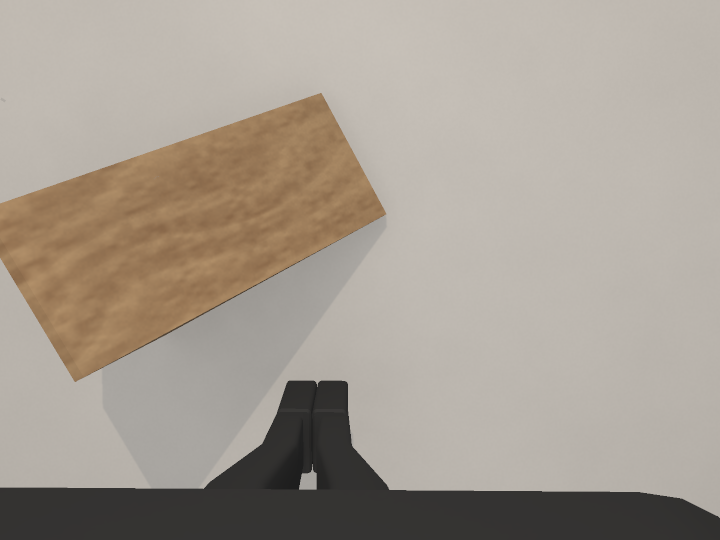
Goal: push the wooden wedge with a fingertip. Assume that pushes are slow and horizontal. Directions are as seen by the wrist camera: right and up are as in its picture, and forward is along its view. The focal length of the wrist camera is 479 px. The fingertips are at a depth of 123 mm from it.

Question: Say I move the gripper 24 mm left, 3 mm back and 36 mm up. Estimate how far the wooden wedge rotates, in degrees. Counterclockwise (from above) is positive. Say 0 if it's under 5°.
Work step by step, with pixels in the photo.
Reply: The push goes from [317, 409] to [219, 270].
In the photo, it goes mostly up.
The center of mass is at [191, 235].
The push's line passes through the center of mass.
Pushing up, through the center of mass, slides it with almost no turn.
Answer: 0

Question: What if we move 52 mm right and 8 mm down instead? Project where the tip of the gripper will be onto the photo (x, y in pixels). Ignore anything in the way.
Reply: [521, 439]

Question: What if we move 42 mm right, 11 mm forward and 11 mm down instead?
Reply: [473, 438]
